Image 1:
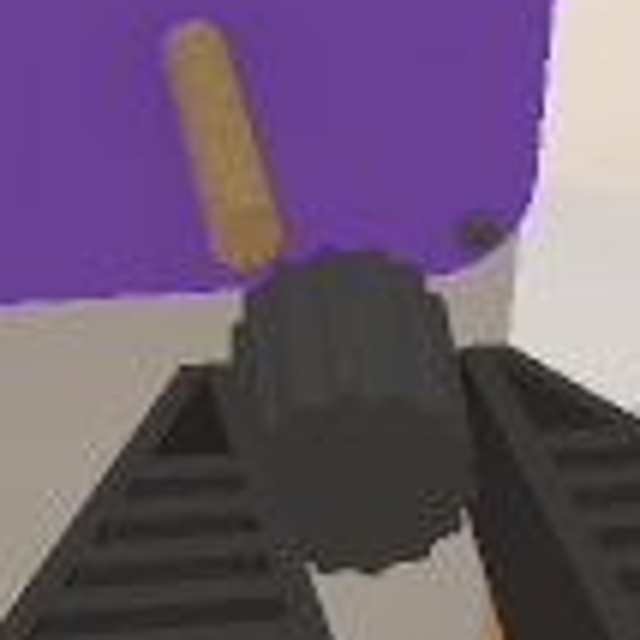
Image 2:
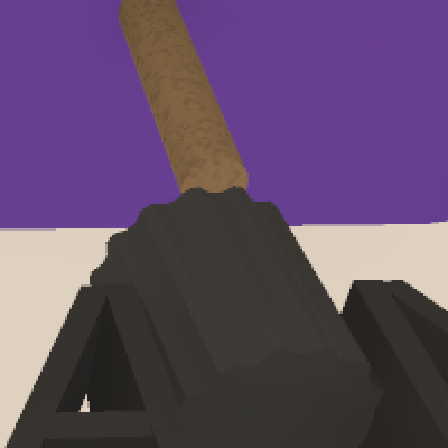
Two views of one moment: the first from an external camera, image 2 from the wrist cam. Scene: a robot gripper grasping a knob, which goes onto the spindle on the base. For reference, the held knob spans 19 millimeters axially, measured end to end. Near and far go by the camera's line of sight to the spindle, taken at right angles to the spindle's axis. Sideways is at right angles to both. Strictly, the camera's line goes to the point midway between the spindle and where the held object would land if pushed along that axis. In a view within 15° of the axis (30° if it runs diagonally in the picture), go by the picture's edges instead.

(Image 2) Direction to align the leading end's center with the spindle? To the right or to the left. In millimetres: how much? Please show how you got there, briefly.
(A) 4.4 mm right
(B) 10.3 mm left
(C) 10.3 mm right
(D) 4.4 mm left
Leading end at (190, 273), spindle at (214, 186)
Gap along the axis ≈ 13.4 mm
Pushed straight on, it lands at (157, 177)
Its miss has a component of 51.4 px to the left
Scale that way ≈ 11.66 px/mm
Offset = 51.4 / 11.66 = 4.4 mm
=> A
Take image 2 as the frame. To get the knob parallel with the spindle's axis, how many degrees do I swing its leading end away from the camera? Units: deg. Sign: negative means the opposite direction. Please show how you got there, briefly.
If it were straight, the knob would be seen about 42° from end-on
It's seen about 44° from end-on
Its back end leans 44 - 42 = 2° further from the camera, so its leading end points nearer to the camera
=> 2
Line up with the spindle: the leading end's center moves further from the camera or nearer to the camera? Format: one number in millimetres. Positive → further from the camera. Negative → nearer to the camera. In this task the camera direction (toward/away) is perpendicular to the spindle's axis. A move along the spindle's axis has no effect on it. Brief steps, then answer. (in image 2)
Image 2: leading end at (190, 273), spindle at (214, 186)
Image 1: leading end at (339, 336), spindle at (245, 237)
Let g be the gap along the axis, d the offset away from image 2's camera, and s the offset to the right in image 2
s ≈ -4.4 mm
In image 2 it looks 5.7 mm out along the axis: 0.63 g + 0.78 d + 0.02 s = 5.7
In image 1 it looks 9.4 mm out along the axis: 0.56 g - 0.81 d + 0.17 s = 9.4
Solving: g = 13.3 mm, d = -3.3 mm
=> 3.3
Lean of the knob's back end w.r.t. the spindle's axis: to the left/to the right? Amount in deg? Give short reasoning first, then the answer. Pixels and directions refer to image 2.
Leading end at (190, 273)
10 mm back along its center line: (229, 354)
If it were straight, that would be at (218, 354)
The difference has a component of 11.3 px to the right
At about 13.3 px/mm, that's 11.3 / 13.3 = 0.8 mm
Its back end leans asin(0.8 / 10) = 5° that way, so its leading end points to the left
=> 5 deg right
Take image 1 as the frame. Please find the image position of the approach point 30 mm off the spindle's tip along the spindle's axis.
(307, 460)
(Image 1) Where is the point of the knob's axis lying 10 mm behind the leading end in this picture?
(350, 412)
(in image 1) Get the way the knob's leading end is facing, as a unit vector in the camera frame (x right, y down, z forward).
[-0.04, -0.59, 0.81]
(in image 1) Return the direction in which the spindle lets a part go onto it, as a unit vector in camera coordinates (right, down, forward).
[-0.13, -0.58, 0.80]
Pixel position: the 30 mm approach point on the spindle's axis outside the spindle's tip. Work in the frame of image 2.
(306, 422)
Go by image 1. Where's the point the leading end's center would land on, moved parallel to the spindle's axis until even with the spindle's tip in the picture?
(311, 243)
